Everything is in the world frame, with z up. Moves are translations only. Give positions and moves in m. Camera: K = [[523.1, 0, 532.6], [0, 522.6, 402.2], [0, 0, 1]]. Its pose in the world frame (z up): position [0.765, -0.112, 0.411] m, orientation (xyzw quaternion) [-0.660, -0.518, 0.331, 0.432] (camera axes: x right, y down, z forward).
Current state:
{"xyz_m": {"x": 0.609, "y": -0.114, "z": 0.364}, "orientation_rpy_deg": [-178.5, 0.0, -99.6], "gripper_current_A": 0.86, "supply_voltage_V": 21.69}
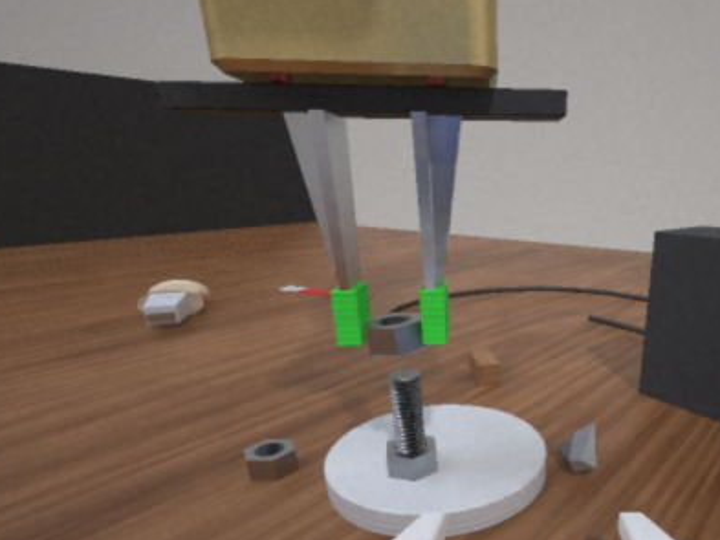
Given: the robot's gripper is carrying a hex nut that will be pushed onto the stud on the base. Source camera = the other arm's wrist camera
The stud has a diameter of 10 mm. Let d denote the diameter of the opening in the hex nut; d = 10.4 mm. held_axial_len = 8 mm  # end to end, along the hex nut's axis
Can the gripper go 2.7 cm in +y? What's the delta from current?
{"x": 0.000, "y": 0.027, "z": 0.000}
